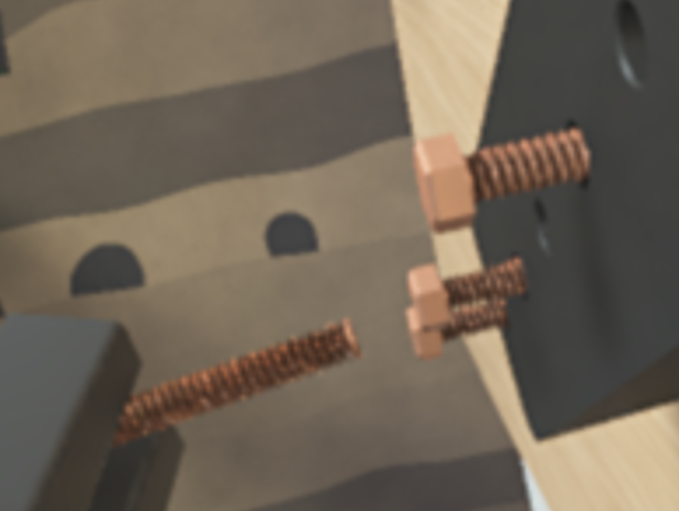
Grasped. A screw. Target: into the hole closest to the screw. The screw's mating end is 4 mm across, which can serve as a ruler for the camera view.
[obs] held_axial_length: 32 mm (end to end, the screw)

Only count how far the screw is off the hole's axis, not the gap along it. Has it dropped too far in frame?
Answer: Yes

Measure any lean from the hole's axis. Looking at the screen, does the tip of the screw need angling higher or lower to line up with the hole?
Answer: Lower

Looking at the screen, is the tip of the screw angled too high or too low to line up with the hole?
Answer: Too high
